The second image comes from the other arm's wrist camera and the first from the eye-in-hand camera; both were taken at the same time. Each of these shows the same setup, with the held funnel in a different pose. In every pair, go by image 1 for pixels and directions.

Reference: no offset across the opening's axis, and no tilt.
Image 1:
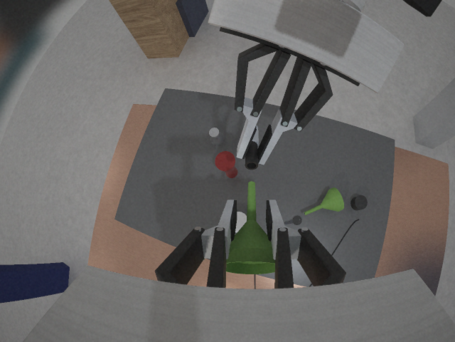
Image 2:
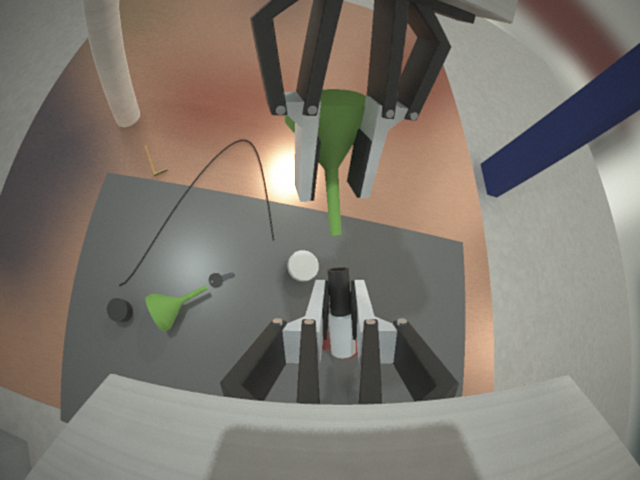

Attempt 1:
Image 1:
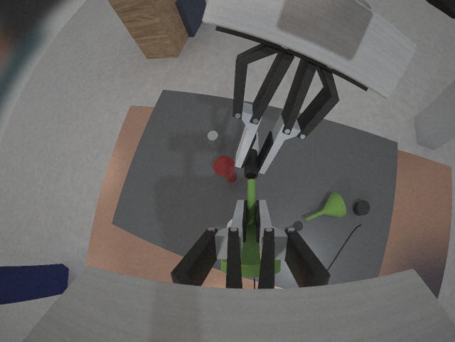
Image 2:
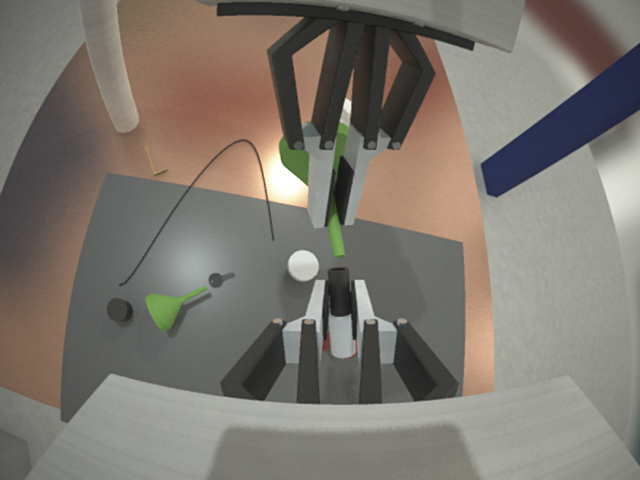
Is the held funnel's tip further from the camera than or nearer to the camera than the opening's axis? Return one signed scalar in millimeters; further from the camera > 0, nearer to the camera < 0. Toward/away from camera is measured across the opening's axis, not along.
-6

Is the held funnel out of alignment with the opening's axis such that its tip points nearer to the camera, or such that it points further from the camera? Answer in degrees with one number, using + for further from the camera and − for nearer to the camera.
-24
